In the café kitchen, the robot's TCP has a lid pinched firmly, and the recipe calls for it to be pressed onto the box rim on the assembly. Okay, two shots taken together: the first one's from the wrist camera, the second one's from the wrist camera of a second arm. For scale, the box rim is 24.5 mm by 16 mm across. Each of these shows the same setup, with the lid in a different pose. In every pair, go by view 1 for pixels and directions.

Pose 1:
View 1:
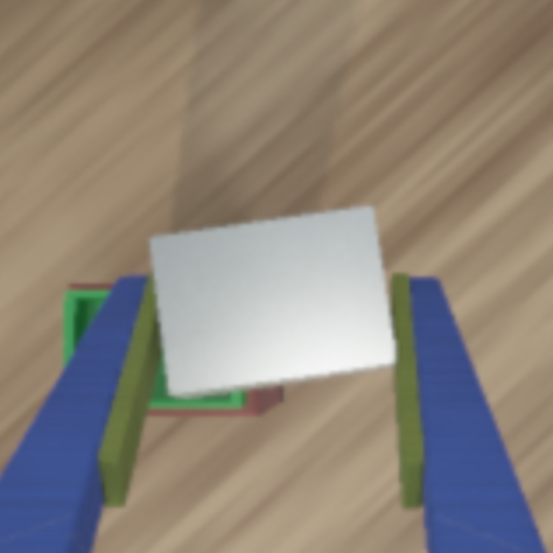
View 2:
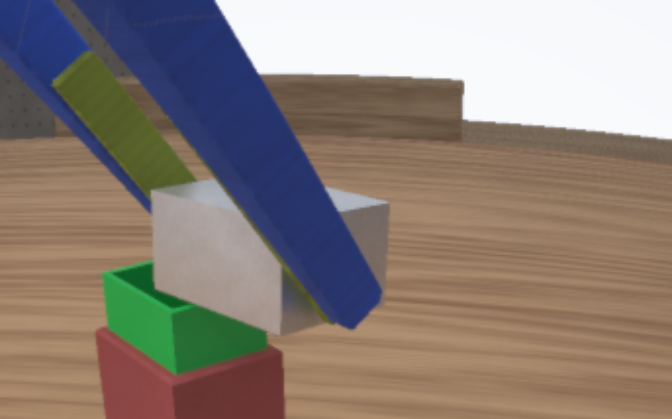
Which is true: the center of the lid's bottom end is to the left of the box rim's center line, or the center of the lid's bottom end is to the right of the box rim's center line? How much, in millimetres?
17 mm right
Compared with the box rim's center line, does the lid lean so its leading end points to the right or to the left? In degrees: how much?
1° right
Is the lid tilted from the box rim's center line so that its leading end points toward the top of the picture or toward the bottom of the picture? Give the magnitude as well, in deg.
3° down
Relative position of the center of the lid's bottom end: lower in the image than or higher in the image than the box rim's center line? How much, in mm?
5 mm higher
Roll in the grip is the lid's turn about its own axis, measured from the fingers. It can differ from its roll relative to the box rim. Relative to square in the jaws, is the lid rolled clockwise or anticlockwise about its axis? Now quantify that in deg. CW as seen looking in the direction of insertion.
8° anticlockwise
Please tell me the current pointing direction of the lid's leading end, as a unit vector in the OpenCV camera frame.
[0.00, 0.11, 0.99]

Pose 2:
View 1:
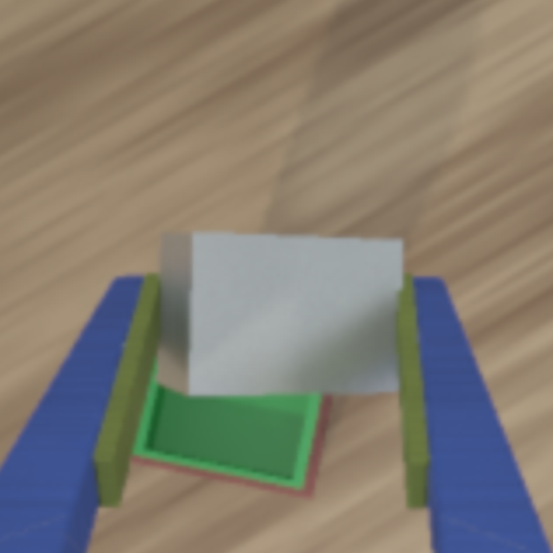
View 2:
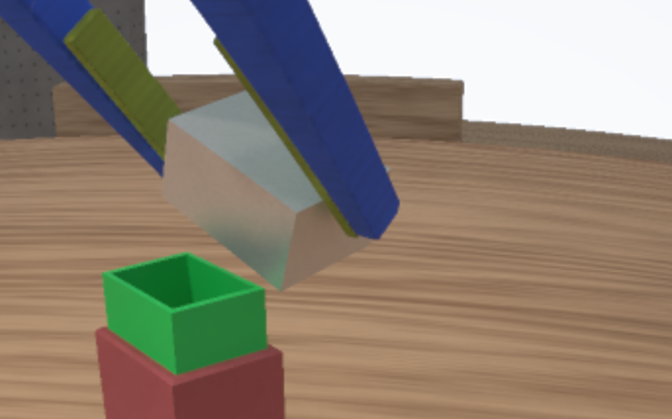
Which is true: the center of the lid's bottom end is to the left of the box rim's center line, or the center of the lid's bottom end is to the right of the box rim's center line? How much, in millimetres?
4 mm right
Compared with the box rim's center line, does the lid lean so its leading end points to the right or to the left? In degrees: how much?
23° left
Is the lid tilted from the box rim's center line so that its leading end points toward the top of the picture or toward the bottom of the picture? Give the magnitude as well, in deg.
8° up
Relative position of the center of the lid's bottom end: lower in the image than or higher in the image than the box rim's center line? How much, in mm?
15 mm higher
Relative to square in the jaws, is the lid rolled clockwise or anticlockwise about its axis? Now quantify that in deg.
2° clockwise
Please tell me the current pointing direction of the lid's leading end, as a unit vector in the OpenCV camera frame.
[-0.40, -0.05, 0.91]

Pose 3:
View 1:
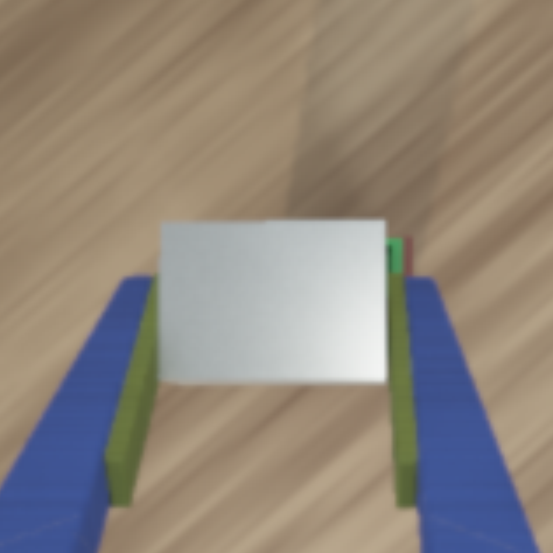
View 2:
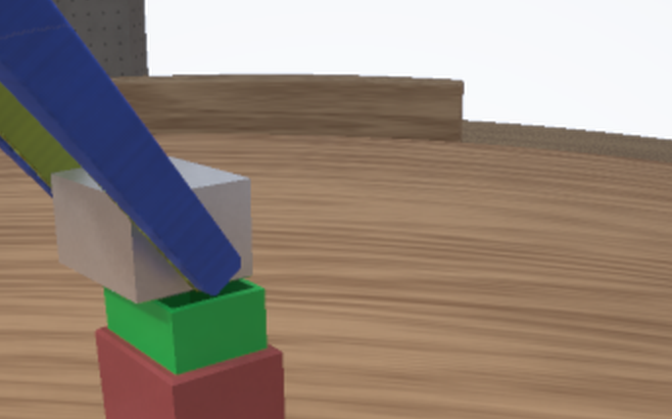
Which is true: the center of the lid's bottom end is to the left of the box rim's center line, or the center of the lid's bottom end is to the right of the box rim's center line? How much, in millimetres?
4 mm left
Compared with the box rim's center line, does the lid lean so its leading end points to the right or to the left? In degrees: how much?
1° right
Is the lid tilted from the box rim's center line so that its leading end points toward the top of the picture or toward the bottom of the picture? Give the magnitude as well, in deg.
1° down
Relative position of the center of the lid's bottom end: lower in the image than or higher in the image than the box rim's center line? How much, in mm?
3 mm lower
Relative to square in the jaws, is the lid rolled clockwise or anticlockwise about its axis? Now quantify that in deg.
0°
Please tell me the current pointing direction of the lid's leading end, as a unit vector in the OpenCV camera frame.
[0.03, 0.10, 0.99]

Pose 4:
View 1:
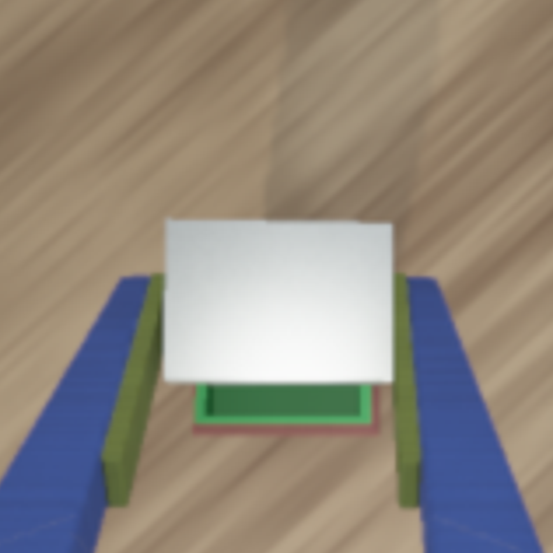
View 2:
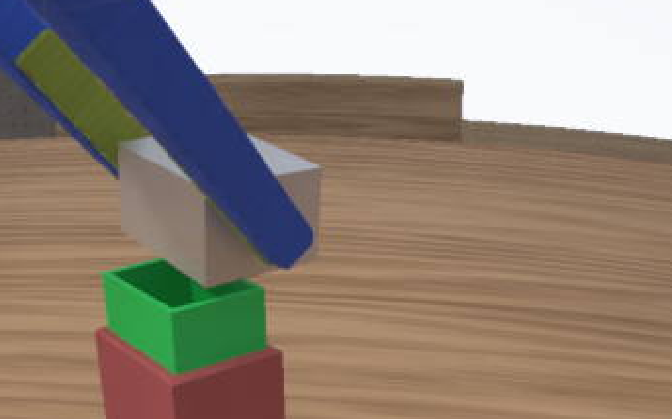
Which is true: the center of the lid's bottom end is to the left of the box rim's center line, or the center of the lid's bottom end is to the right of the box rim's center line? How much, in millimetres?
1 mm left
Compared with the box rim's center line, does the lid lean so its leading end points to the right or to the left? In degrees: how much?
5° left
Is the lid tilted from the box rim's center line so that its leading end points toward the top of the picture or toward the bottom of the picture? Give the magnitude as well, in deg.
0°
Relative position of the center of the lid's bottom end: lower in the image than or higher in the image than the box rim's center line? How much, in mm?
7 mm higher
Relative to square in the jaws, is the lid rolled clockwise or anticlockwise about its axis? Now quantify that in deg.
0°
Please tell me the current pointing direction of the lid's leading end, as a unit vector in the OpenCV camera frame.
[-0.10, 0.10, 0.99]

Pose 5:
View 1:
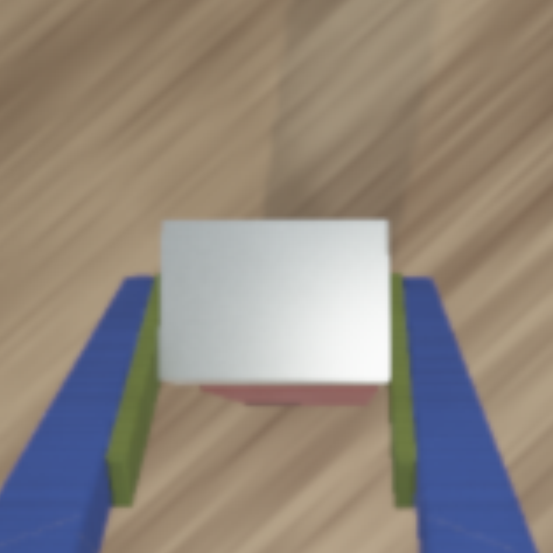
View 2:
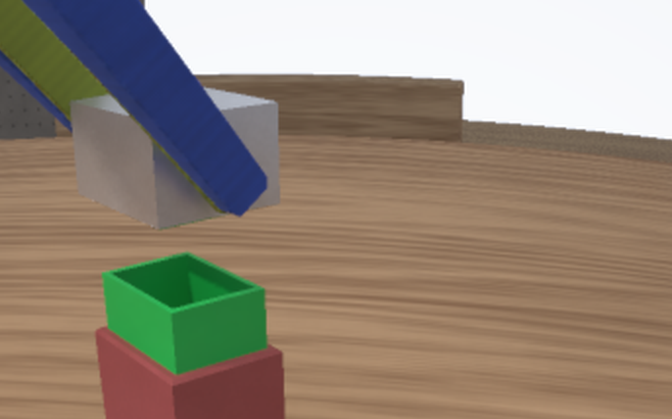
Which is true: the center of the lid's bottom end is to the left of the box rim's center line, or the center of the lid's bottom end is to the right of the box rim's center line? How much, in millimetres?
0 mm
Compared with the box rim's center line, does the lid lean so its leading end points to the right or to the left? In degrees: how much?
0°
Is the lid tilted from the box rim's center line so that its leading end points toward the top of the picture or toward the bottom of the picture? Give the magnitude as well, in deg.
0°
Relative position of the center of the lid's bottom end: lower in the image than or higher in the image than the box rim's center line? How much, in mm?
0 mm
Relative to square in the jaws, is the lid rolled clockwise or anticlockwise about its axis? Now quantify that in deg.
0°
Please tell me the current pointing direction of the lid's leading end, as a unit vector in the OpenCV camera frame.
[0.00, 0.11, 0.99]
